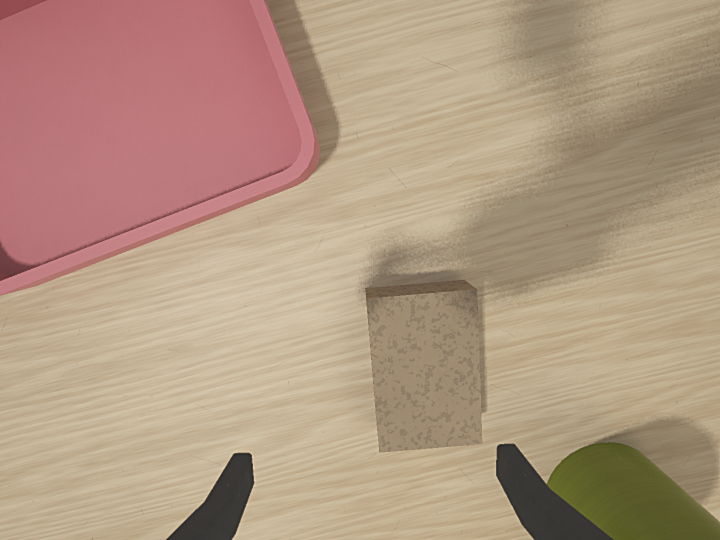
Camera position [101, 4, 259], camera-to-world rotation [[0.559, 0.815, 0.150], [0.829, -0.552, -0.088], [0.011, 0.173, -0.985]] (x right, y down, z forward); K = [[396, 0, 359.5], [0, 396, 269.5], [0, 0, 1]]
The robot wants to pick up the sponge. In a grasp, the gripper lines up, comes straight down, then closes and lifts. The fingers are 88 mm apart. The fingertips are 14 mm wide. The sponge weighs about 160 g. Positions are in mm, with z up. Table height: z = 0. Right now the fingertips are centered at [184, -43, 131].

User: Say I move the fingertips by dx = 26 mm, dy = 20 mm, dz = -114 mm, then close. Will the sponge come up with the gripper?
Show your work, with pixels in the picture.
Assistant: Open fingertips: [347, 365] and [482, 361]
Their height above the table: 17 mm
Way in: clear.
The fingers overlap it by 12 mm from their tips.
Width at the pads: 66 mm
Once gripped, the pads press on it head-on.
Weight: about 160 g
Center of mass: [422, 364], 2 mm horizontally from the middle of where it's gripped
The pads can hold that.
Answer: Yes.

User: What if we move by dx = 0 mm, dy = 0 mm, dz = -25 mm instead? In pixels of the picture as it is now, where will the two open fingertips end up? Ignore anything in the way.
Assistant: [268, 430] and [475, 423]

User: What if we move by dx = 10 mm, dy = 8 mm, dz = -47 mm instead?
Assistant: [303, 409] and [486, 403]
